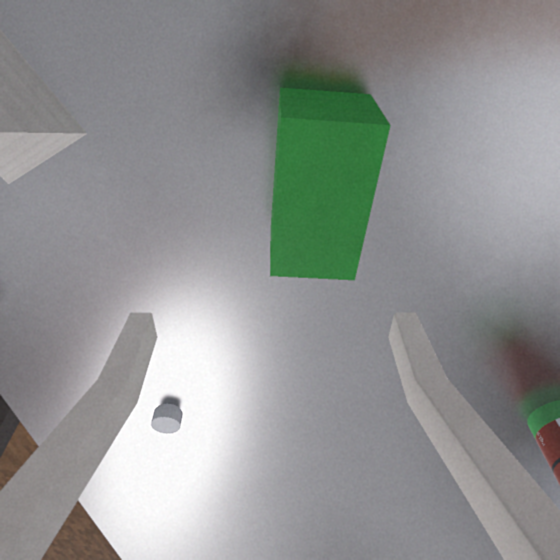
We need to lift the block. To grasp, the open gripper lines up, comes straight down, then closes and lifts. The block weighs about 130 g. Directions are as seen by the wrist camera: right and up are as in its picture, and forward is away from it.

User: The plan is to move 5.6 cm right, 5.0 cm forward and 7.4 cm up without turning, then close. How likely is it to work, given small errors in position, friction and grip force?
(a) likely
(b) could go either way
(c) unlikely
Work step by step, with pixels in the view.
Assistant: Open fingertips: (307, 155) and (483, 156)
Their height above the table: 2.1 cm
Way in: a finger hits the block at (307, 189).
Answer: c
